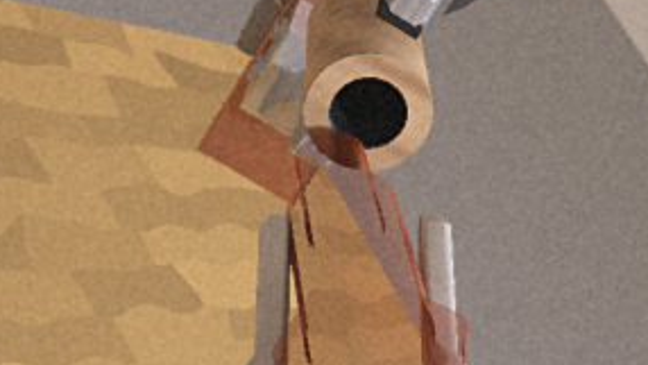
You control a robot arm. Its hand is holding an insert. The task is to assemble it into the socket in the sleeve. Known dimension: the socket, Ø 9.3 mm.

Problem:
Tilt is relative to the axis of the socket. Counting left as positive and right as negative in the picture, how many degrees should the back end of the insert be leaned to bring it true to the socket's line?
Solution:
5.9°
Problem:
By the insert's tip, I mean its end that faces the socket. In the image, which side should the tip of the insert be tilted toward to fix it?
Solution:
Right
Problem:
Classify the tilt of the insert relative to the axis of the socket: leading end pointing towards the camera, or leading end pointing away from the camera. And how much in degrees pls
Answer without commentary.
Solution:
3.2° towards
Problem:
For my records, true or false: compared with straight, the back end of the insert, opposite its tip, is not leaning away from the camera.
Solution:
False
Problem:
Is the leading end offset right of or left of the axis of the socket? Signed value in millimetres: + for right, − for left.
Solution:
-4.9
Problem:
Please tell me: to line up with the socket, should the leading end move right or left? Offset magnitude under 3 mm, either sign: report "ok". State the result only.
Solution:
right
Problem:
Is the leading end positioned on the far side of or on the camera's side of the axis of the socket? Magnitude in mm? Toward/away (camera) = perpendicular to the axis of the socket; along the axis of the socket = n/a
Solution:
5.8 mm to the far side
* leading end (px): (330, 160)
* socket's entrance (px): (368, 113)
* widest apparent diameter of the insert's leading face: 69 px
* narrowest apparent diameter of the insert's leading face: 59 px
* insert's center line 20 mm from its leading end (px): (350, 249)
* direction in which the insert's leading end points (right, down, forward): [-0.12, -0.54, 0.83]
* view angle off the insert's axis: 30.6°
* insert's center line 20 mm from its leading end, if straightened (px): (331, 242)
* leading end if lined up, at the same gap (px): (368, 116)
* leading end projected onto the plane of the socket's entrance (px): (330, 157)
